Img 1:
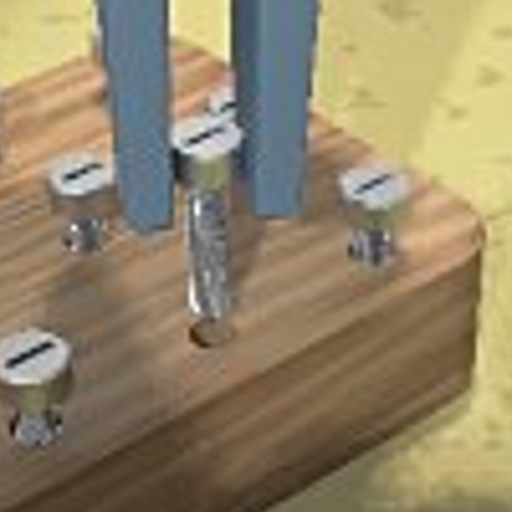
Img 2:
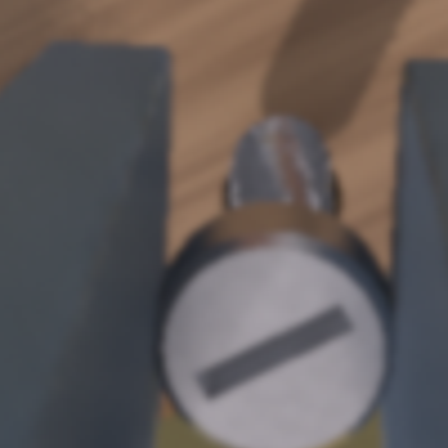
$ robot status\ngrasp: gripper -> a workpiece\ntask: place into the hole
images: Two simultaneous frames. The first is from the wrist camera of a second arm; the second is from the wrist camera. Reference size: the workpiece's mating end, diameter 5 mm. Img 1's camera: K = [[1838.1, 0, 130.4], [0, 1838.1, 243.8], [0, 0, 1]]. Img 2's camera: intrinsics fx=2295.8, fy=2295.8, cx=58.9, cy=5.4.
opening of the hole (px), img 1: (213, 333)
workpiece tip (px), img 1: (209, 308)
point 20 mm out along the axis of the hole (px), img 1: (210, 198)
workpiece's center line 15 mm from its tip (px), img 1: (207, 207)
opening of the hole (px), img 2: (282, 199)
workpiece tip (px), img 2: (281, 162)
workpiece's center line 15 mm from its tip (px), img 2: (277, 264)
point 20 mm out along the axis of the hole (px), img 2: (275, 346)
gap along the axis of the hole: 2.0 mm
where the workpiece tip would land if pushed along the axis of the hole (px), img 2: (282, 150)
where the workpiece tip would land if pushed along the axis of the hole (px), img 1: (209, 321)

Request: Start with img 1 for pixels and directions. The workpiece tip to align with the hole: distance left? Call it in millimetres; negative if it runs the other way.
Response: -0.4

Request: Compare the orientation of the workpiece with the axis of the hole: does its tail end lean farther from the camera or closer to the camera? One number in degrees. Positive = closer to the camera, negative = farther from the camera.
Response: 0

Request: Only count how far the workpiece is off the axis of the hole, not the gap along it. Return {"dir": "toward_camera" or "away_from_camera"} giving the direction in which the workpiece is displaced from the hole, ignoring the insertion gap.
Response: {"dir": "away_from_camera"}

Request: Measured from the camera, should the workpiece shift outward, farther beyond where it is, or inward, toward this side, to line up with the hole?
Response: Inward
